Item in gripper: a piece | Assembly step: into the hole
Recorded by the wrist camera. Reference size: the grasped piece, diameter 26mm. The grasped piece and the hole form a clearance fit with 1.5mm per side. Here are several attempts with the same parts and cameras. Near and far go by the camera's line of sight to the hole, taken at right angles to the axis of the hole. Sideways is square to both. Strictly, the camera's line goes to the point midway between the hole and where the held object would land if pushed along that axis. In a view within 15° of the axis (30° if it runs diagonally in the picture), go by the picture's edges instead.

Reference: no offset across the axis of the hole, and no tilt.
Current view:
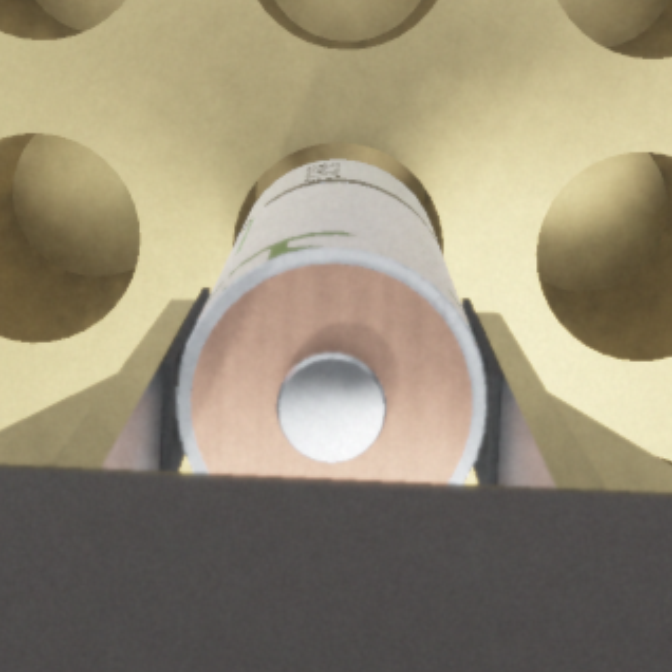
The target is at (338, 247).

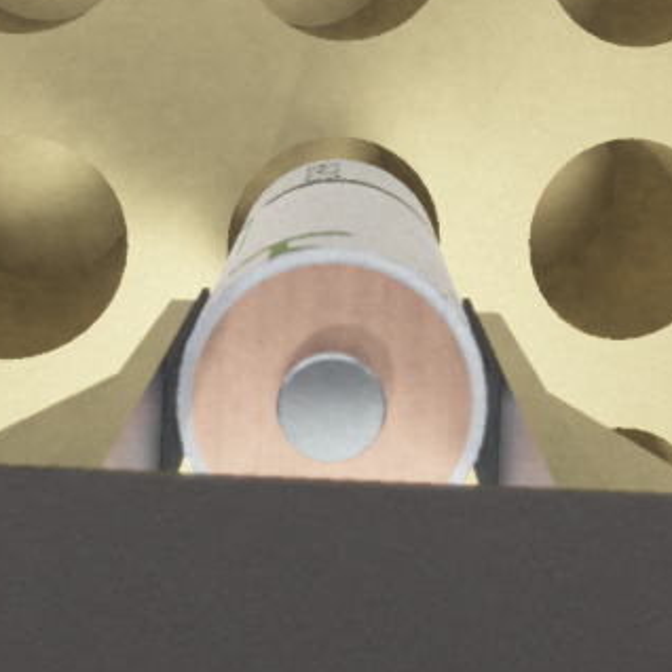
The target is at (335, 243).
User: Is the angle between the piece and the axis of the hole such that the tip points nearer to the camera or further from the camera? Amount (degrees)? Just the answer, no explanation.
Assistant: Further, 7 deg
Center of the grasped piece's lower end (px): (337, 257)
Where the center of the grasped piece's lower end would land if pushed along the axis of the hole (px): (335, 252)

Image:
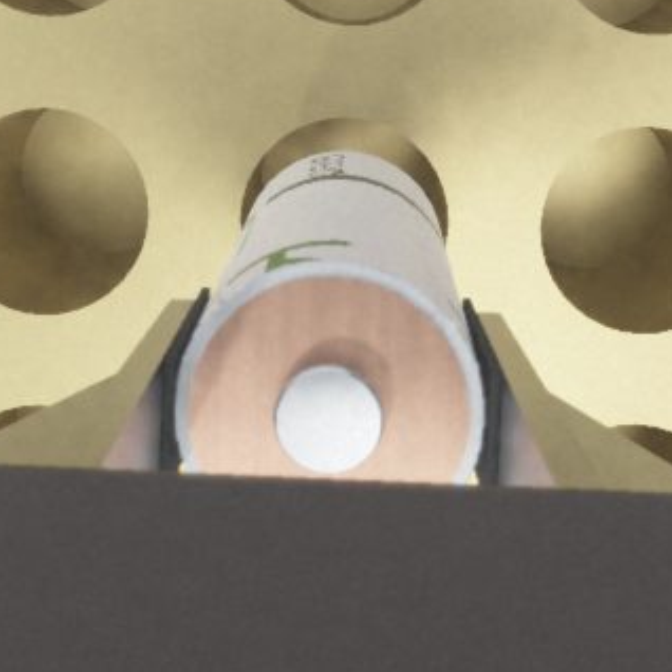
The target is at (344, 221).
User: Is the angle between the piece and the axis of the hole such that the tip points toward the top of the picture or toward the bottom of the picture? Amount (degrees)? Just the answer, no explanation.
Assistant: Up, 2 deg
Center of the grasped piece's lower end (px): (342, 248)
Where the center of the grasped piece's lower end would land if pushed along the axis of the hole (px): (343, 235)

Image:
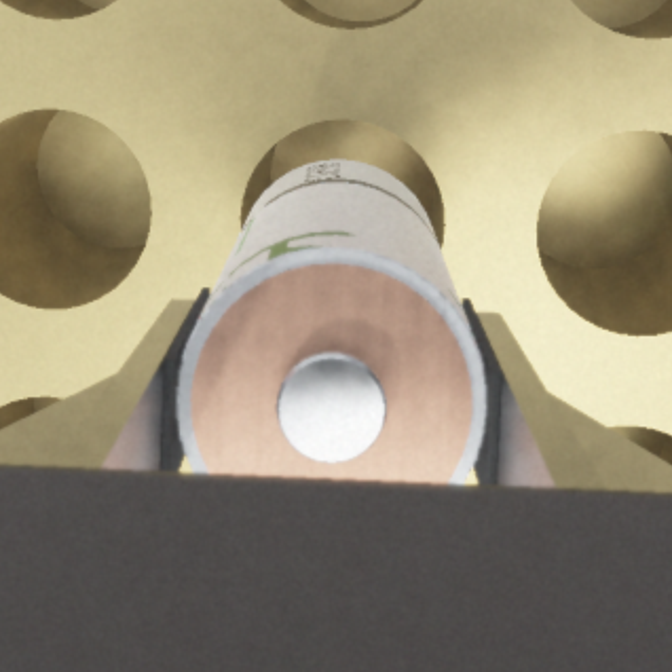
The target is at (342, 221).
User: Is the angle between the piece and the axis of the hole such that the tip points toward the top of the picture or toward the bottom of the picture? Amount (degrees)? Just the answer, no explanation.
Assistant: Down, 1 deg
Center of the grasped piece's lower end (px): (337, 257)
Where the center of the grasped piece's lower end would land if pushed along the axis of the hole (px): (341, 239)

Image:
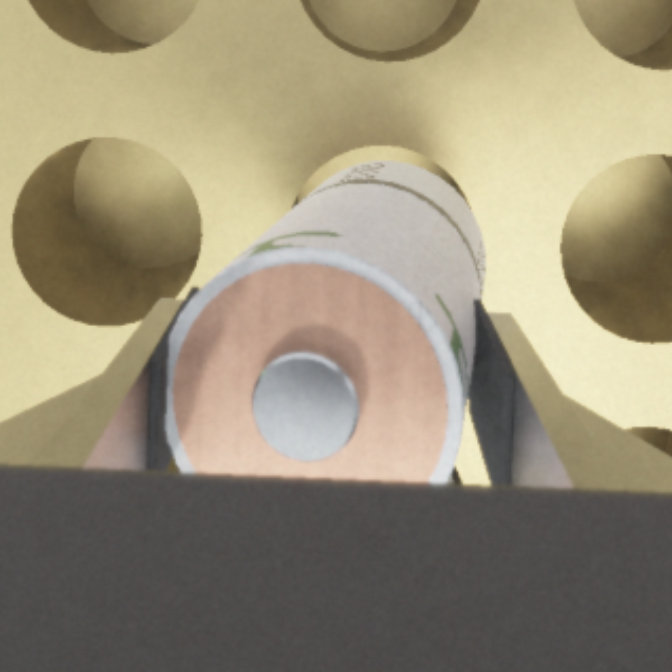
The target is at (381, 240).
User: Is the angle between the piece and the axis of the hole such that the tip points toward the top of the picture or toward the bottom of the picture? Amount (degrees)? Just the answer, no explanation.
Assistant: 0 deg
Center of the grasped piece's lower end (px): (386, 258)
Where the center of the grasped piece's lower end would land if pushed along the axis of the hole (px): (381, 224)

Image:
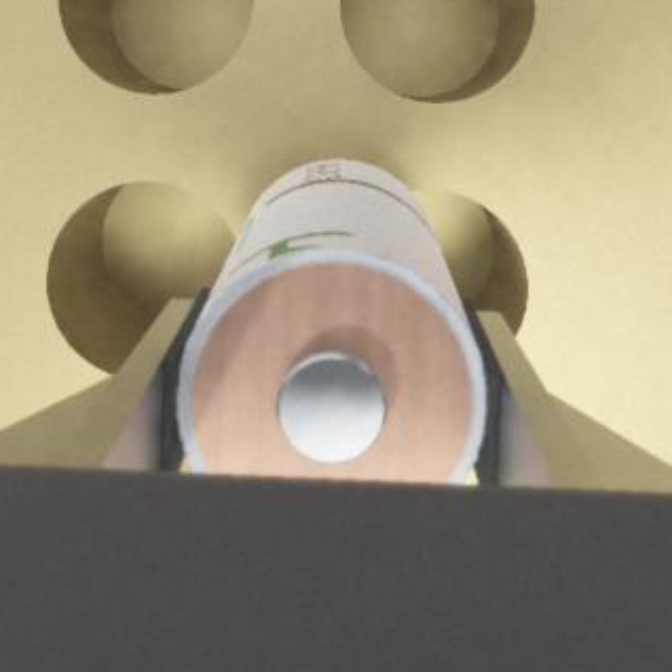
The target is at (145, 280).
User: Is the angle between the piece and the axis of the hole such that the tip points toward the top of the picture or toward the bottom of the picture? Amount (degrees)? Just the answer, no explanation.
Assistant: Up, 3 deg
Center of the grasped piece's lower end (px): (337, 257)
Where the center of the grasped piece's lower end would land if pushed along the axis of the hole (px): (338, 238)

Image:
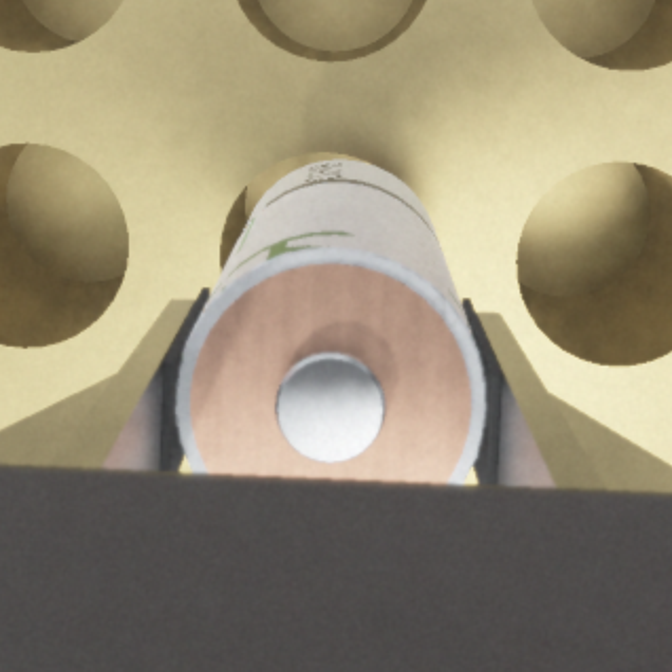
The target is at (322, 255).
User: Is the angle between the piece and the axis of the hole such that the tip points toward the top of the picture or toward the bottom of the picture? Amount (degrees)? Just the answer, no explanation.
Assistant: 0 deg
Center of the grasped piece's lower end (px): (339, 257)
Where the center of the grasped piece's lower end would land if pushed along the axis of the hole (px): (340, 242)

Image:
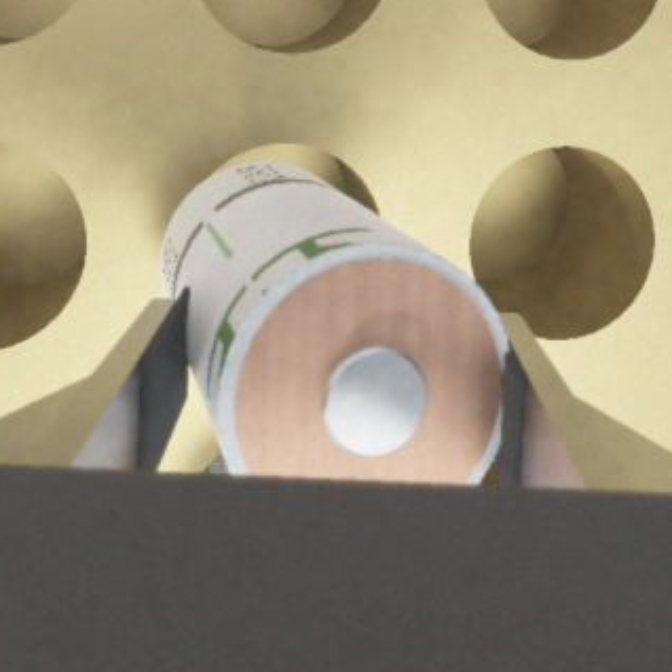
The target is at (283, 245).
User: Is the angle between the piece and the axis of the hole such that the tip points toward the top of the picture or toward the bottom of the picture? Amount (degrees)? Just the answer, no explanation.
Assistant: 0 deg
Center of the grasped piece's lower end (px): (260, 259)
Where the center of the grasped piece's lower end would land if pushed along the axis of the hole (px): (254, 241)
